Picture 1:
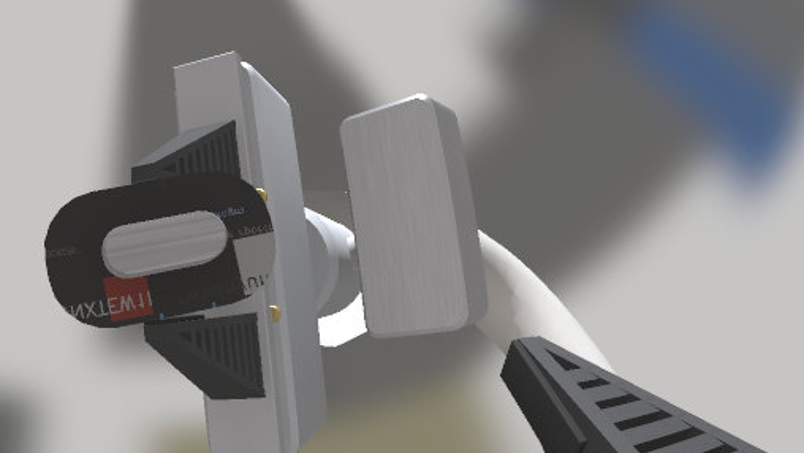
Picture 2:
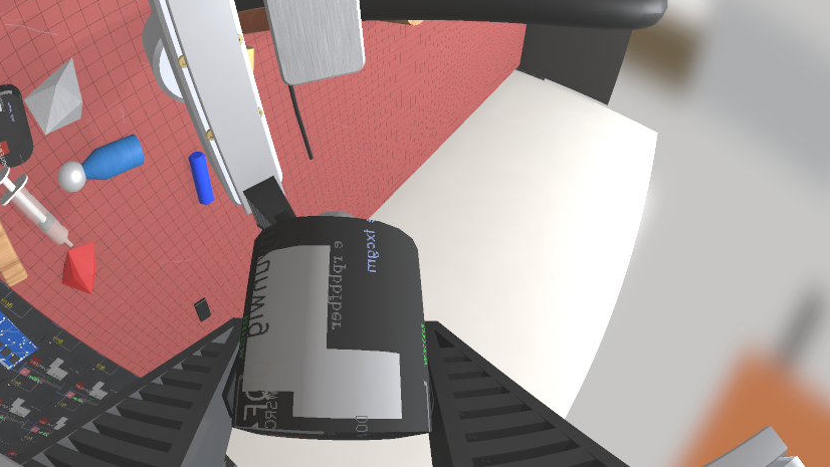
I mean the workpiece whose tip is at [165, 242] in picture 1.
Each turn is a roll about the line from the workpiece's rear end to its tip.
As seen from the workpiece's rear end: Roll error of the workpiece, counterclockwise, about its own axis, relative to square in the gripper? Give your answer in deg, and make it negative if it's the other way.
-6.7
